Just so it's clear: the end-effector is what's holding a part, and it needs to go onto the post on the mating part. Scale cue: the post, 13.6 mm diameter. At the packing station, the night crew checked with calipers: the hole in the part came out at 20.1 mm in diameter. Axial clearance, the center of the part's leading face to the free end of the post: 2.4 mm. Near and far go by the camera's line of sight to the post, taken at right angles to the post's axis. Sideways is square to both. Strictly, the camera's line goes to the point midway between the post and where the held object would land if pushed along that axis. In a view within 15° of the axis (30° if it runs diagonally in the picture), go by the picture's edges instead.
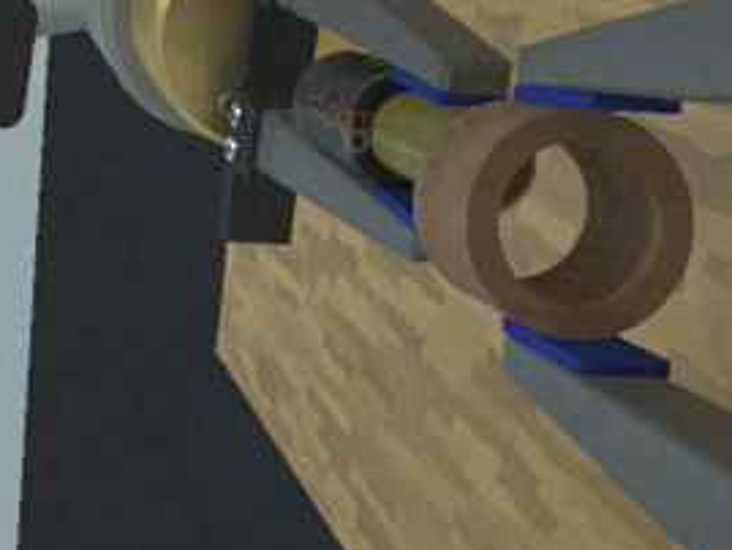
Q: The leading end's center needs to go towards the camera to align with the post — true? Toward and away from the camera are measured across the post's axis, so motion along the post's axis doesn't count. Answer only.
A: Yes

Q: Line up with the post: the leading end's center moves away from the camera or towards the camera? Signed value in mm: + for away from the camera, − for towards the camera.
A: -3

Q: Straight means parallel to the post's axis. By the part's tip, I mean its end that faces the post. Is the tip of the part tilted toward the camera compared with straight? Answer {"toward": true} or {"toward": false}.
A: {"toward": false}

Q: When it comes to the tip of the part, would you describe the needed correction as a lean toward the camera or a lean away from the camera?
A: Toward

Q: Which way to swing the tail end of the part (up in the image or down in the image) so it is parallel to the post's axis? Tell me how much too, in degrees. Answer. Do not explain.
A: 5° down

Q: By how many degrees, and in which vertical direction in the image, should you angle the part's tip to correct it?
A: 5° up
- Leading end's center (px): (514, 203)
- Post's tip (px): (497, 170)
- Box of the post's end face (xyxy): [463, 135, 531, 204]
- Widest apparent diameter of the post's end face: 70 px
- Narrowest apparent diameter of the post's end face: 65 px
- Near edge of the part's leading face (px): (420, 161)
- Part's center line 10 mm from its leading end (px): (557, 216)
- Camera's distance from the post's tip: 15.1 cm
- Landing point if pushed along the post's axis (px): (504, 198)
